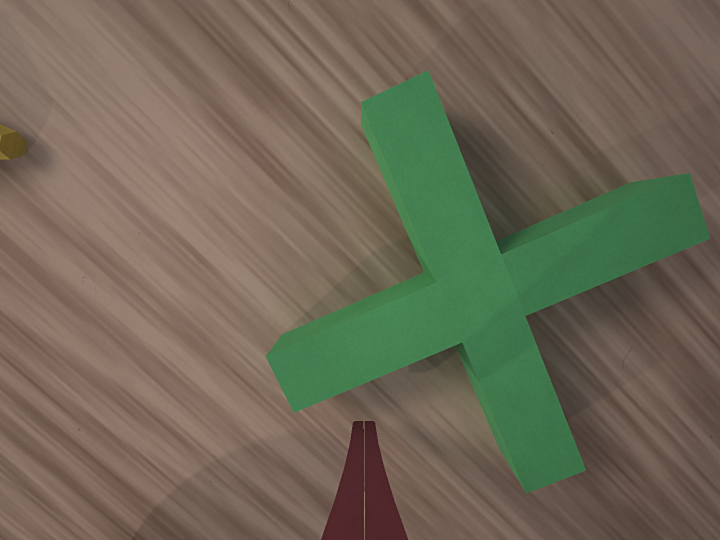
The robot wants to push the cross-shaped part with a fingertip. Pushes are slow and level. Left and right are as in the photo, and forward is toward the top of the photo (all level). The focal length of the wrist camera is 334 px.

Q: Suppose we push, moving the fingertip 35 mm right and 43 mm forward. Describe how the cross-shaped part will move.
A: It slides along with almost no turn.
